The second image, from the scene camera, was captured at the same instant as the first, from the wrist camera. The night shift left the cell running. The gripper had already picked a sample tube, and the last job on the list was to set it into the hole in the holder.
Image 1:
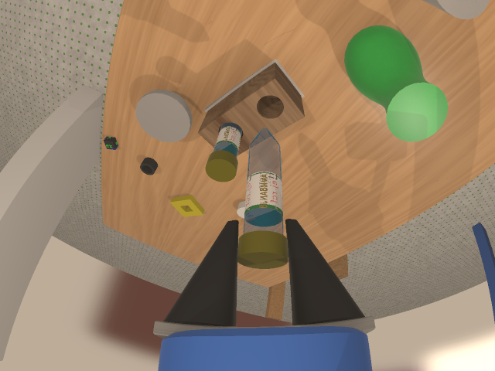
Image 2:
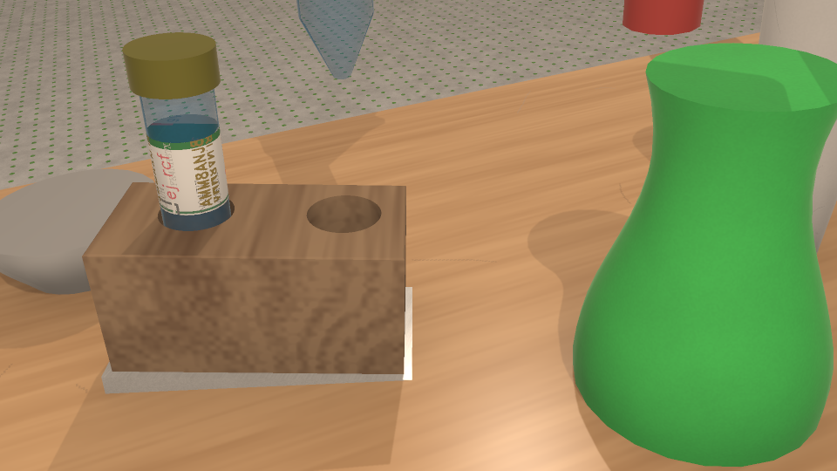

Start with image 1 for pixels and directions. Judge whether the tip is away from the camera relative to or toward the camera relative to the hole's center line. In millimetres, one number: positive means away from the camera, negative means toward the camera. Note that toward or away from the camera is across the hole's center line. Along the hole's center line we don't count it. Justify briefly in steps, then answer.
Image 1: tip at (264, 130), hole at (270, 107)
Image 2: tip at (342, 75), hole at (344, 213)
Let g be the gap along the axis, d the offset away from image 1's camera, and s the offset to the right in image 1
s ≈ -3.0 mm
In image 1 it looks 17.1 mm out along the axis: 0.48 g + 0.88 d + 0.01 s = 17.1
In image 2 it looks 40.5 mm out along the axis: 0.86 g - 0.35 d - 0.36 s = 40.5
Solving: g = 44.0 mm, d = -4.5 mm
=> -4.5
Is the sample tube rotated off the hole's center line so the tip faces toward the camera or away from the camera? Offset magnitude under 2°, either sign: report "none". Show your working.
If it were straight, the sample tube would be seen about 34° from end-on
It's seen about 40° from end-on
Its tail end leans 40 - 34 = 6° away from the camera, so its tip points toward the camera
=> Toward
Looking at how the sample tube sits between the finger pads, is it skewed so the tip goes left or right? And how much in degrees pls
Right, 3°
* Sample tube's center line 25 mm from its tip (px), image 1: (264, 155)
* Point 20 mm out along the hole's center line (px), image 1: (269, 118)
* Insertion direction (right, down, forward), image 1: [0.10, -0.72, 0.68]
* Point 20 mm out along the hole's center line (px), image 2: (341, 156)
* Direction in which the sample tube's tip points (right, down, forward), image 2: [0.02, 0.78, 0.62]
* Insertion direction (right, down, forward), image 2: [-0.02, 0.85, 0.53]
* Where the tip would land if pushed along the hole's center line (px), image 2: (347, 205)
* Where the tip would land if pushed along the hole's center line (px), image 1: (267, 102)
